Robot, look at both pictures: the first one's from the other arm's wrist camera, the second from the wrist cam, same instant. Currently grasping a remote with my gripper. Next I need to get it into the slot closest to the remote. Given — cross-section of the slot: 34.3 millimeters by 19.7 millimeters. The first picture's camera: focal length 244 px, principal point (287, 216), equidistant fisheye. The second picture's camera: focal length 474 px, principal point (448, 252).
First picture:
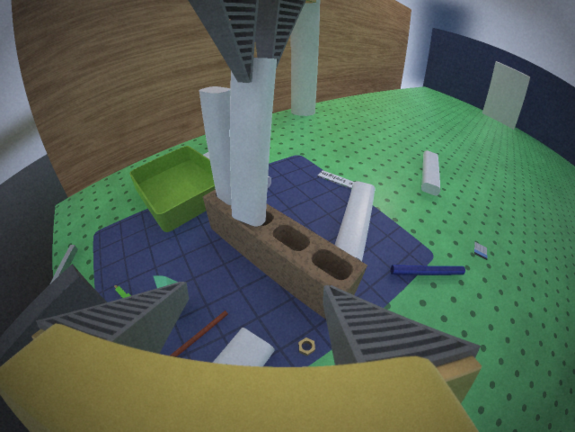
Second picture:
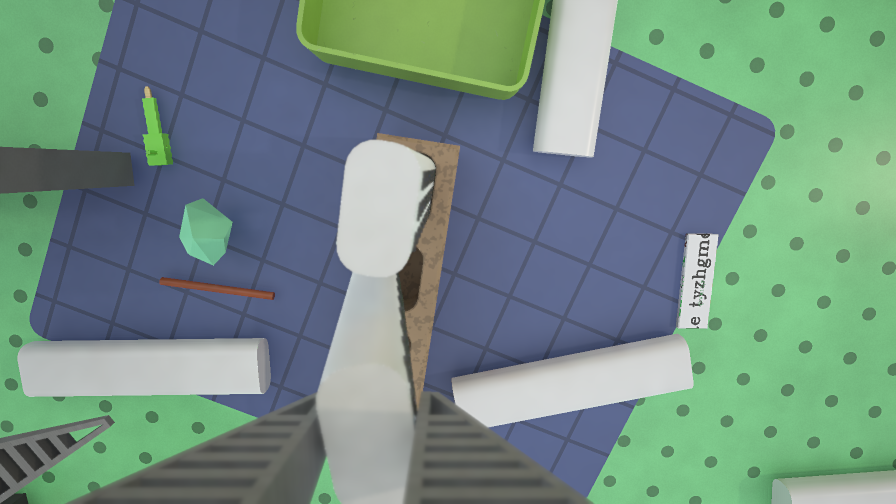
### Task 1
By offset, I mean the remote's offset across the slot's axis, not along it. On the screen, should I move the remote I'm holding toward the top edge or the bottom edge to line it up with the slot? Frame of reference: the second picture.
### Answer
bottom
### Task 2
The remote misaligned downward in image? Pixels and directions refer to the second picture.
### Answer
No
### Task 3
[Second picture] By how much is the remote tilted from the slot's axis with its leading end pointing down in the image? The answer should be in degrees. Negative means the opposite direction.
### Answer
-1
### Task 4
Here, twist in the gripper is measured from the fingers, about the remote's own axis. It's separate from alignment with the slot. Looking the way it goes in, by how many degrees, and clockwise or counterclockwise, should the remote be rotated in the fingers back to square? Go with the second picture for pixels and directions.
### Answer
It should be rotated 8° clockwise back to square.
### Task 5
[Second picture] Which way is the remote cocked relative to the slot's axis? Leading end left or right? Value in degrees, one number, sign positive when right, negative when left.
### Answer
-7
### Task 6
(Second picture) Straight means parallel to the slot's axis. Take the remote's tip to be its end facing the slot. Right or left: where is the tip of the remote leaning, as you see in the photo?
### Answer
left
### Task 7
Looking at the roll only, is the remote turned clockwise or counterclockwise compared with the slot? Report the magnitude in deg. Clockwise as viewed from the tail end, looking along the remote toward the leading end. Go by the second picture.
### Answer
17 degrees counterclockwise
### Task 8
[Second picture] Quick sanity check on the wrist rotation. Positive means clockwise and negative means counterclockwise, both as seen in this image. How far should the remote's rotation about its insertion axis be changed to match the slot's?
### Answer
17°
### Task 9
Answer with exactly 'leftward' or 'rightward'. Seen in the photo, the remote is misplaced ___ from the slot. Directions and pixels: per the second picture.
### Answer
leftward
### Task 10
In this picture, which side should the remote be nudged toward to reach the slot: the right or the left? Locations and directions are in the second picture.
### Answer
It should be nudged toward the right.
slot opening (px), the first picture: (256, 214)
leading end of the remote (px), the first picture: (248, 217)
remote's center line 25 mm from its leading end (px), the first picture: (248, 194)
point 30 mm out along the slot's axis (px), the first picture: (254, 188)
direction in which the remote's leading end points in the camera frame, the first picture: [-0.09, 0.80, 0.59]
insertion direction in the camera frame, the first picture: [-0.01, 0.74, 0.67]
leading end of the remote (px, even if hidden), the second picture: (379, 275)
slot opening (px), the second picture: (400, 278)
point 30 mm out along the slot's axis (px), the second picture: (393, 294)
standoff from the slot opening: 2.6 mm
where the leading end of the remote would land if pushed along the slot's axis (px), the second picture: (380, 274)
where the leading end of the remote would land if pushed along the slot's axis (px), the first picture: (248, 219)
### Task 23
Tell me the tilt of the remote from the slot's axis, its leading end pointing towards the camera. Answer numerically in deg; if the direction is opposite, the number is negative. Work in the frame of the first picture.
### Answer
5
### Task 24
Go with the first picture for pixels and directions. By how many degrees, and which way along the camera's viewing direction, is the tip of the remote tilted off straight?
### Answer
5° toward the camera
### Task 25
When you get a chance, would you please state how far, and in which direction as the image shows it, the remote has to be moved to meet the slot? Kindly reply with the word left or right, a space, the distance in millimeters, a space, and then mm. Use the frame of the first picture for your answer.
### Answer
right 7.9 mm
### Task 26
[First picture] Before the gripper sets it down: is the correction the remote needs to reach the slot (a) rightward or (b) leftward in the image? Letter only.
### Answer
a
